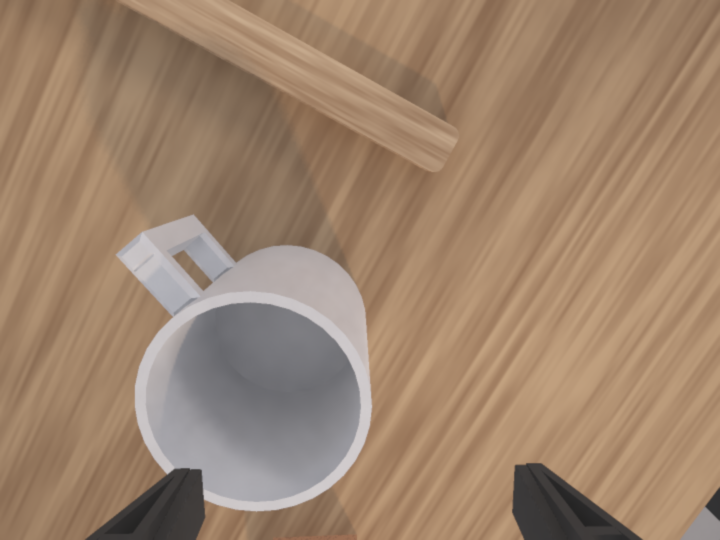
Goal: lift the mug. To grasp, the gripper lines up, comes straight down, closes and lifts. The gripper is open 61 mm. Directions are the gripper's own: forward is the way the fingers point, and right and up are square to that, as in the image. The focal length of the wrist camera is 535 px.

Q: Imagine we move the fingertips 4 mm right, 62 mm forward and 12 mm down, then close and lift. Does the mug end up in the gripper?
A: No
